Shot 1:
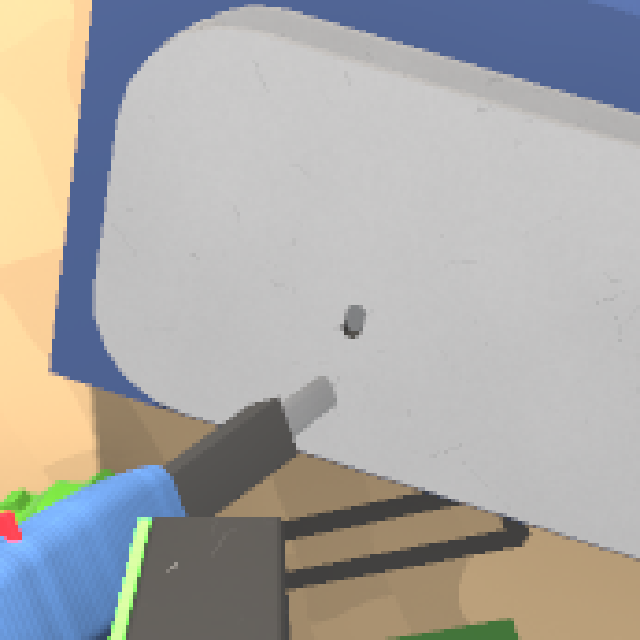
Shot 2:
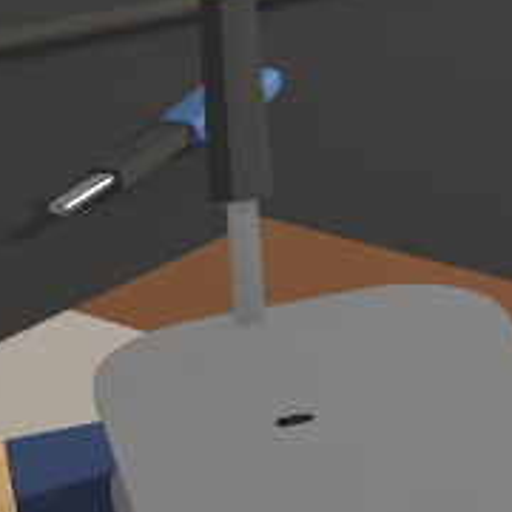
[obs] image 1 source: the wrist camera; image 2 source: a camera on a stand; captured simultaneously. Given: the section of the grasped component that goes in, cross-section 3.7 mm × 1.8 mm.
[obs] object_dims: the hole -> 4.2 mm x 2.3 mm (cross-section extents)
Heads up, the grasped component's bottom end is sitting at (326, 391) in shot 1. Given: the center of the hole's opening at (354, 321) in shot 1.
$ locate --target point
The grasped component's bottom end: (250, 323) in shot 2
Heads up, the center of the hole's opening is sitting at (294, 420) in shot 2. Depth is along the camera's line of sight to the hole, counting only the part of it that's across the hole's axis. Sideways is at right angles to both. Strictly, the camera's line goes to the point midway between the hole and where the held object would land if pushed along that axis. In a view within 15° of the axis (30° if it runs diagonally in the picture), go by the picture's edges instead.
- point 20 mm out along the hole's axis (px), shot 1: (318, 400)
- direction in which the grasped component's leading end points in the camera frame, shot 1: [0.39, -0.32, 0.87]
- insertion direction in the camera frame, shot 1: [0.20, -0.49, 0.85]
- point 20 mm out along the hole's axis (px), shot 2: (271, 246)
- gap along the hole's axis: 11.9 mm
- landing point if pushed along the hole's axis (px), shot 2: (264, 425)
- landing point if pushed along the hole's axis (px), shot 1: (347, 345)
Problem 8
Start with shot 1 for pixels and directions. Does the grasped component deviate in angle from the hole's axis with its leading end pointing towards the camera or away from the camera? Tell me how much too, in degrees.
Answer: away, 4 degrees
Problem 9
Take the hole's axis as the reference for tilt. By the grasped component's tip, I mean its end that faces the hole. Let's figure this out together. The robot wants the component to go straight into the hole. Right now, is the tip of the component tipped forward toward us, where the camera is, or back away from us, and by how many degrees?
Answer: Back away from us, 4 degrees.
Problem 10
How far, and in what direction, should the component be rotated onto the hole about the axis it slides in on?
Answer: 37 degrees clockwise
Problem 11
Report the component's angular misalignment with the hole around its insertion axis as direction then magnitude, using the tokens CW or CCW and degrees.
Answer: CCW 37
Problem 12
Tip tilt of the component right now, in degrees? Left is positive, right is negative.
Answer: -14°
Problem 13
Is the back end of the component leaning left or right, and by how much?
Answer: Left, 14°
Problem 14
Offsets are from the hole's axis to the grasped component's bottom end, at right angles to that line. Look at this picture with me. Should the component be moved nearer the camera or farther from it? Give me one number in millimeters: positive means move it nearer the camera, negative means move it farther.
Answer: +3.2 mm
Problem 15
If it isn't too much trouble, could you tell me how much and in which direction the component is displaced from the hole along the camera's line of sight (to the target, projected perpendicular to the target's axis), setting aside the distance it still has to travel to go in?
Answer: 3.2 mm away from the camera
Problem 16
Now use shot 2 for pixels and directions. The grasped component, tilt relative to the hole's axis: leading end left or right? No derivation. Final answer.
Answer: left
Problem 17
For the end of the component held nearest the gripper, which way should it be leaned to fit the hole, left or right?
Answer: left
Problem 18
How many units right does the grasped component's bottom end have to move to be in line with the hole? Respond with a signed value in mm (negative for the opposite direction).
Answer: 3.2
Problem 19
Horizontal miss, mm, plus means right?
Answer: -3.2 mm
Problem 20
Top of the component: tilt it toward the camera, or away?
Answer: Toward
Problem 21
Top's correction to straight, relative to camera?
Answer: 14° toward the camera.
